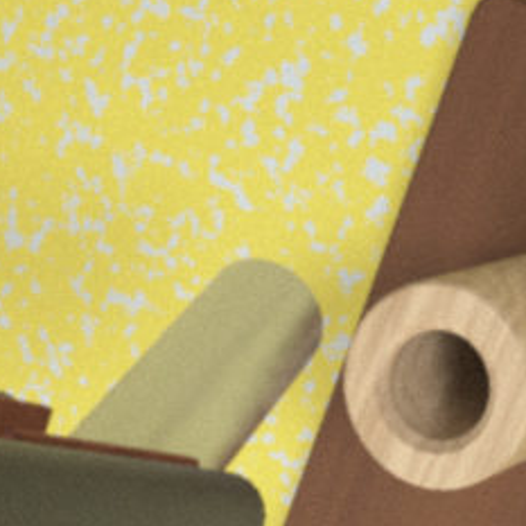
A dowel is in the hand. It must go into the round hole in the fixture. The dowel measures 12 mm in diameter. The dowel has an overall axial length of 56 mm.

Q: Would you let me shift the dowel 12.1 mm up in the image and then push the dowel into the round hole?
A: Not yet. That move goes the wrong way. Tilt the dowel's back end 20° up in the image and 2° away from the camera, pivoting on its tip. Shift the dowel 12.1 mm down in the image. Then guide it straight in.
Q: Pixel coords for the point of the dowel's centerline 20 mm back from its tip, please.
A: (179, 417)
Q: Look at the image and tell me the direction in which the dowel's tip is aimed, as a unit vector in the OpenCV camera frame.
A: [0.44, -0.60, 0.67]
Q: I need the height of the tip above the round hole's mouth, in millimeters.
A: 26.8 mm
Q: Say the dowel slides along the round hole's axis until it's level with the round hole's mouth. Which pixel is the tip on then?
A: (402, 278)
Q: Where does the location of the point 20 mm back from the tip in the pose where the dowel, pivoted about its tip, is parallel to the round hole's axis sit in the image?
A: (141, 344)
